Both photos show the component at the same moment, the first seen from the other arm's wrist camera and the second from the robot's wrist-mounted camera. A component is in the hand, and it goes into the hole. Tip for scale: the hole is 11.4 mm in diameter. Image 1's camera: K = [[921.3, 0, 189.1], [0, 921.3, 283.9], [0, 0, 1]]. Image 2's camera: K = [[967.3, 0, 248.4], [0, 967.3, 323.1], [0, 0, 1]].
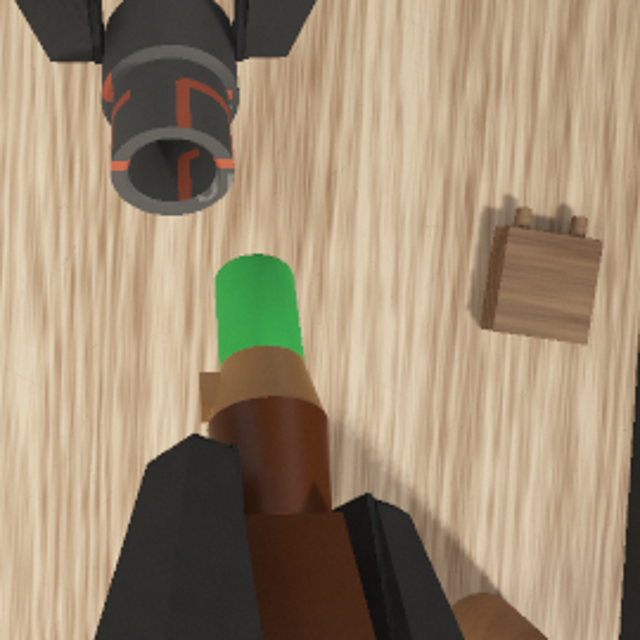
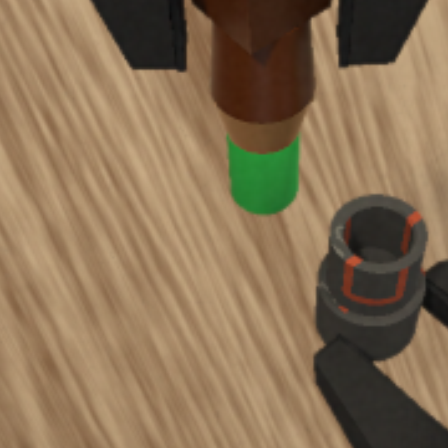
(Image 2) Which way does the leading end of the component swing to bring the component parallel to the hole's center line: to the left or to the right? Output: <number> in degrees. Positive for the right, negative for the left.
0
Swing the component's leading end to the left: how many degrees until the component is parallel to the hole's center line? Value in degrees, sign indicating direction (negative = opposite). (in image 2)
0
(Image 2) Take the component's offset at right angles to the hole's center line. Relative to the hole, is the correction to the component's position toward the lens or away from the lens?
Toward the lens
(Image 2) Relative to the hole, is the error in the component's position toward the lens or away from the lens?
Away from the lens
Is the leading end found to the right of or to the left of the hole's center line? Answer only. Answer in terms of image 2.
left
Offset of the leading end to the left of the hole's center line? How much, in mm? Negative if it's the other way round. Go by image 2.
+19
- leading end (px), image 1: (253, 278)
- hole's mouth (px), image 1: (172, 173)
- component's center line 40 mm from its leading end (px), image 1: (280, 560)
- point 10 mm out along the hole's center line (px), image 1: (173, 233)
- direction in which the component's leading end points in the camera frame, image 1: [-0.03, -0.79, 0.61]
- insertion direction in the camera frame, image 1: [-0.03, -0.79, 0.61]
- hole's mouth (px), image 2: (378, 232)
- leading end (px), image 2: (264, 189)
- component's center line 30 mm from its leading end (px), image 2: (261, 47)
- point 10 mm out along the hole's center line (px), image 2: (384, 193)
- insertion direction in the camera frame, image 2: [0.02, 0.52, 0.86]
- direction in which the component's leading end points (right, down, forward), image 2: [0.02, 0.52, 0.86]
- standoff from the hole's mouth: 5 mm
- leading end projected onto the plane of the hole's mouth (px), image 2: (264, 207)
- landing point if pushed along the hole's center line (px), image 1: (251, 251)
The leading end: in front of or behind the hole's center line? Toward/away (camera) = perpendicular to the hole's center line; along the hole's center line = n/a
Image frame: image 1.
behind
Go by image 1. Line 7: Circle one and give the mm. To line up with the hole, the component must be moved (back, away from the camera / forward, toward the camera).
Forward, toward the camera, 16 mm
